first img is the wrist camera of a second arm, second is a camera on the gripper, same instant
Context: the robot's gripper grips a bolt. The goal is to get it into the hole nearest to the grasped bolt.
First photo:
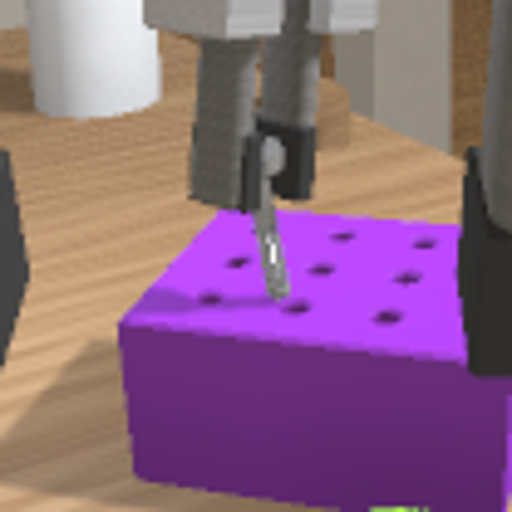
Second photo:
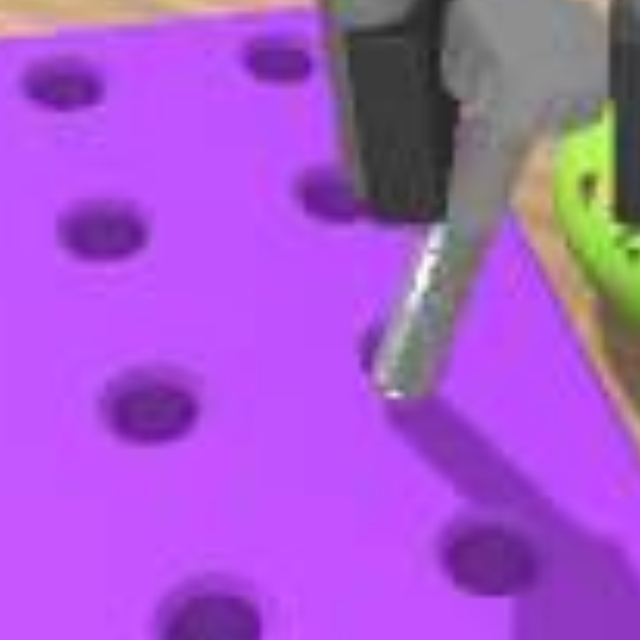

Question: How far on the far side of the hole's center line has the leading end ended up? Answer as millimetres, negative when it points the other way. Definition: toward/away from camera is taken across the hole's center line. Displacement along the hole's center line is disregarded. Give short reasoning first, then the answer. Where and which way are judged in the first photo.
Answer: The first photo: leading end at (279, 293), hole at (293, 306)
The second photo: leading end at (402, 376), hole at (408, 353)
Let g be the gap along the axis, d the offset away from the first photo's camera, and s the offset to the right in the first photo
s ≈ -3.5 mm
In the first photo it looks 3.4 mm out along the axis: 0.89 g + 0.45 d = 3.4
In the second photo it looks -2.2 mm out along the axis: 0.68 g - 0.47 d + 0.56 s = -2.2
Solving: g = 2.1 mm, d = 3.5 mm
Answer: 3.5
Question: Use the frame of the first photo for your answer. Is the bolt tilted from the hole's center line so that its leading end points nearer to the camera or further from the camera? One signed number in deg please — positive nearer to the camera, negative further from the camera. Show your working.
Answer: If it were straight, the bolt would be seen about 64° from end-on
It's seen about 57° from end-on
Its back end leans 64 - 57 = 7° nearer to the camera, so its leading end points further from the camera
Answer: -7
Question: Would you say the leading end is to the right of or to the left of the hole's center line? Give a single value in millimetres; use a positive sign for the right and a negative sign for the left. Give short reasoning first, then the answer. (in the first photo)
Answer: Leading end at (279, 293), hole at (293, 306)
Gap along the axis ≈ 2.1 mm
Pushed straight in, it lands at (279, 300)
Its miss has a component of 13.9 px to the left
Scale that way ≈ 3.98 px/mm
Offset = 13.9 / 3.98 = 3.5 mm
Answer: -3.5
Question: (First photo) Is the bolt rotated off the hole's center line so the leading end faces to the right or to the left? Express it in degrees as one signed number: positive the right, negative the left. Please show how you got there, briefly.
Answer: Leading end at (279, 293)
20 mm back along its center line: (266, 226)
If it were straight, that would be at (276, 220)
The difference has a component of 10.2 px to the left
At about 4.1 px/mm, that's 10.2 / 4.1 = 2.5 mm
Its back end leans asin(2.5 / 20) = 7° that way, so its leading end points to the right
Answer: 7
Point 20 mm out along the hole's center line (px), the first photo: (291, 233)
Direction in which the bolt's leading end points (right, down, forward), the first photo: [0.14, 0.83, 0.55]
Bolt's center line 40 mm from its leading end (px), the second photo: (535, 44)
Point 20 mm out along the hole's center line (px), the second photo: (427, 195)
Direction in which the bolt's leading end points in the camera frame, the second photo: [-0.34, 0.74, 0.58]
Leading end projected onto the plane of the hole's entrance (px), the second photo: (400, 392)
